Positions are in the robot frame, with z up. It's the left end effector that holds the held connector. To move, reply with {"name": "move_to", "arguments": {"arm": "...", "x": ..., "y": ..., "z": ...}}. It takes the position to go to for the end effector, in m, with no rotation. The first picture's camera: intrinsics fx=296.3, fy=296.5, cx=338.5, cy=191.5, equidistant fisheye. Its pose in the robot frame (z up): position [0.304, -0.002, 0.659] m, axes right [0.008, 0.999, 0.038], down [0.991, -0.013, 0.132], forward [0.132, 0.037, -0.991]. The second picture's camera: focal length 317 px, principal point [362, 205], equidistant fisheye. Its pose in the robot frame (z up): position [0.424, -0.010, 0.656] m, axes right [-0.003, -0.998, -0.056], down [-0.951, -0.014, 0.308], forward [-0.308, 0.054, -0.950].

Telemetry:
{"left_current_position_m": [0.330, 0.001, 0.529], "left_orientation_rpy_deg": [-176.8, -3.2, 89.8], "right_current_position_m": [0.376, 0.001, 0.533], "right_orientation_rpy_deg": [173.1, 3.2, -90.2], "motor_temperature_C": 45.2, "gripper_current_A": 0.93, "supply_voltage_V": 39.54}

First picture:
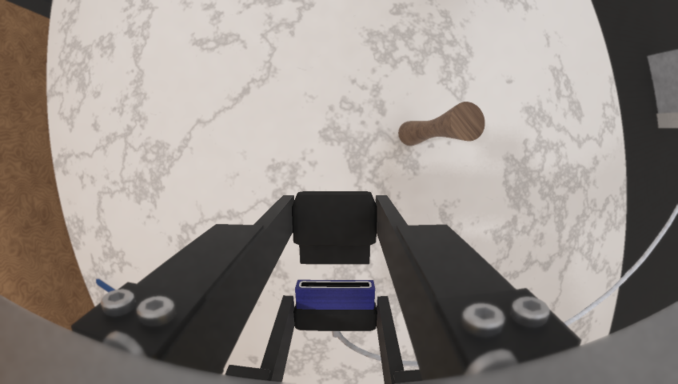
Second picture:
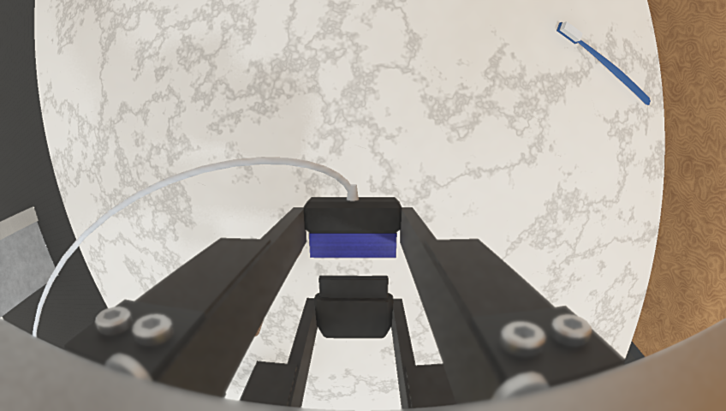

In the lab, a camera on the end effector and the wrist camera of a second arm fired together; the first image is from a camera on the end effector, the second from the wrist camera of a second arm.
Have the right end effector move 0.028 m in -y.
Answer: {"name": "move_to", "arguments": {"arm": "right", "x": 0.376, "y": -0.027, "z": 0.533}}
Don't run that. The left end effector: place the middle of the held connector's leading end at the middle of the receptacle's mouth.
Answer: {"name": "move_to", "arguments": {"arm": "left", "x": 0.341, "y": 0.001, "z": 0.528}}
